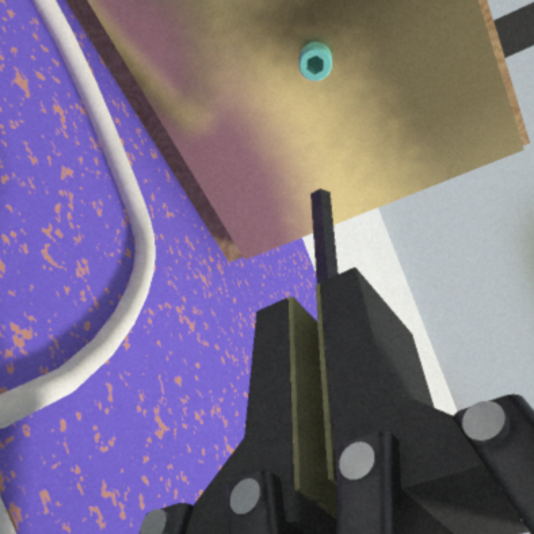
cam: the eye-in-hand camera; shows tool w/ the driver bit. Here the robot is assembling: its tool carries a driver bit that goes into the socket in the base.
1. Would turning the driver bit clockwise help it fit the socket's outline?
Yes.
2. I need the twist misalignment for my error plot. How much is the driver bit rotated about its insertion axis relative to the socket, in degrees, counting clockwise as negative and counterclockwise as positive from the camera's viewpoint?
7°
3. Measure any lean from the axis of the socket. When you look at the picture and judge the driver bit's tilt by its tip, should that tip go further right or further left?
The tip should go further right.
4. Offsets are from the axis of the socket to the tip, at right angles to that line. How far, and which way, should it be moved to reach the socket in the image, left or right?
1.2 mm left
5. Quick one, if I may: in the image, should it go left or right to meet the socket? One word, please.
left
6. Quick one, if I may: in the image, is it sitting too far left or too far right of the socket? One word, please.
right
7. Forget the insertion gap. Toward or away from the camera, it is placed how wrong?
Too far away from the camera
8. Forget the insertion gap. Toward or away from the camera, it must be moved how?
Toward the camera
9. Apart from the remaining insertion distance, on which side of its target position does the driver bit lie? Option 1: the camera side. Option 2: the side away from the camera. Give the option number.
2
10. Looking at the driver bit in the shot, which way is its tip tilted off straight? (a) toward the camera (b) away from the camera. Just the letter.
a
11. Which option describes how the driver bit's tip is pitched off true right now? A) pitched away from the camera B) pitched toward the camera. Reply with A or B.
B
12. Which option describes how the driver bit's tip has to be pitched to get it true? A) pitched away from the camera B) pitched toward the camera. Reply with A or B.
A
